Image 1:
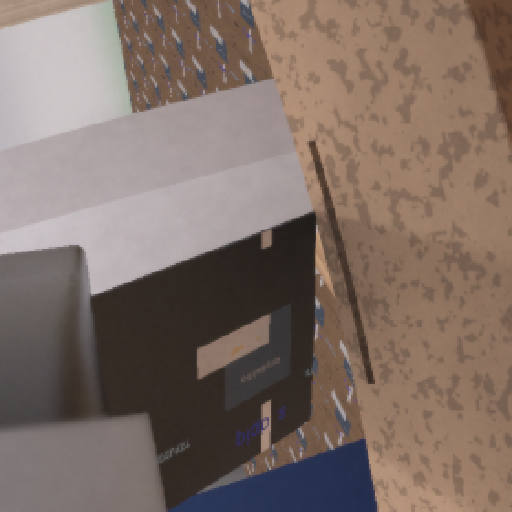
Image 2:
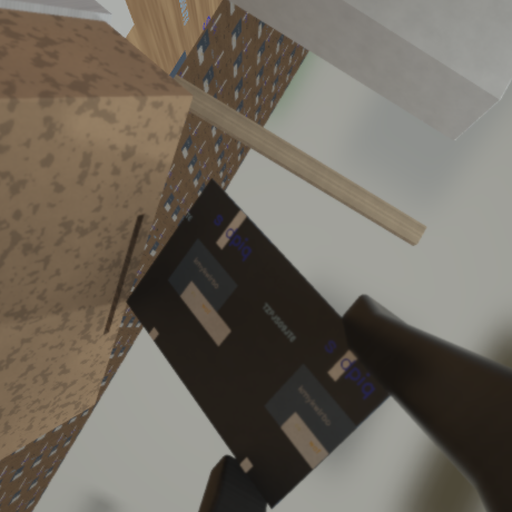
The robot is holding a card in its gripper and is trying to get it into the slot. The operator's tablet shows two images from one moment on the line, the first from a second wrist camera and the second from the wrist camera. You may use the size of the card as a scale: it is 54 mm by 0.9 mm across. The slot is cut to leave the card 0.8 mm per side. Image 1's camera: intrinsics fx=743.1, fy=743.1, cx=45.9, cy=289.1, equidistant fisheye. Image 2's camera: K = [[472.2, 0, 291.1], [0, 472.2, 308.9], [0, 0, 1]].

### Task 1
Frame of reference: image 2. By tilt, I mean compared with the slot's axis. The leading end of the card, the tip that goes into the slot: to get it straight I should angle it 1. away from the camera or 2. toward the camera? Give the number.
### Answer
2

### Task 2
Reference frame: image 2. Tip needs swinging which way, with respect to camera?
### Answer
Toward the camera.

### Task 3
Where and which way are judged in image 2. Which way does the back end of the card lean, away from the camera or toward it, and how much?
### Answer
Toward the camera, 9 degrees.

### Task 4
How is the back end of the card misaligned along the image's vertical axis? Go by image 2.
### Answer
Tilted down

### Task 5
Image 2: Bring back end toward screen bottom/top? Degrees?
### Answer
Toward screen top, 7°

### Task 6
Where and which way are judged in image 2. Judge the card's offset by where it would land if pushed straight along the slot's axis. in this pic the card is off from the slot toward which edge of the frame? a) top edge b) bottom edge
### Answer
a

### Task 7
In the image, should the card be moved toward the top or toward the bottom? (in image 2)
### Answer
Bottom

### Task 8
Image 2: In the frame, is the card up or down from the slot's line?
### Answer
It's up from the line in the frame.

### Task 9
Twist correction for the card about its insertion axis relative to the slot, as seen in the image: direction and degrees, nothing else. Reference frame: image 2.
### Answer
counterclockwise 20°

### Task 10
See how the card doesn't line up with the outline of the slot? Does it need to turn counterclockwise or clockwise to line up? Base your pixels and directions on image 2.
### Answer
counterclockwise

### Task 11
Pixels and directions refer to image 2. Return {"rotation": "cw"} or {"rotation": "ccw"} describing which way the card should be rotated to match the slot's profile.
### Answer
{"rotation": "ccw"}
